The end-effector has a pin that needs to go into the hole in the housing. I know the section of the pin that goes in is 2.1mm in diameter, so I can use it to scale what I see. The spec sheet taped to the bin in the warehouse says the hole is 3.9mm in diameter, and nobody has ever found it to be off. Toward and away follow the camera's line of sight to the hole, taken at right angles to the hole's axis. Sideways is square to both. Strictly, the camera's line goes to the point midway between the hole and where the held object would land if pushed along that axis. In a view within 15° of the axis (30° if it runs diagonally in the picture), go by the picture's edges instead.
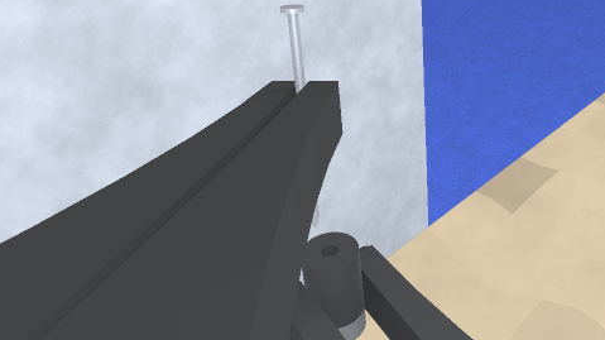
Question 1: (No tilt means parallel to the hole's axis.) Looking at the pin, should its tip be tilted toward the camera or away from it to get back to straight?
away

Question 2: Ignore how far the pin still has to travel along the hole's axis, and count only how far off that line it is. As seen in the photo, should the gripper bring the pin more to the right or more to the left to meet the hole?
It should bring it more to the right.

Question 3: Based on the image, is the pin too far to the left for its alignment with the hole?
Yes

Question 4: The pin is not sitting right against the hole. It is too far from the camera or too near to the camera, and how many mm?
Too far from the camera, by 3 mm.

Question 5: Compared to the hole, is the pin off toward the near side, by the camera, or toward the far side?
Toward the far side, 3 mm.

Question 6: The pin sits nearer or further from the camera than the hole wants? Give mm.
Further, 3 mm.
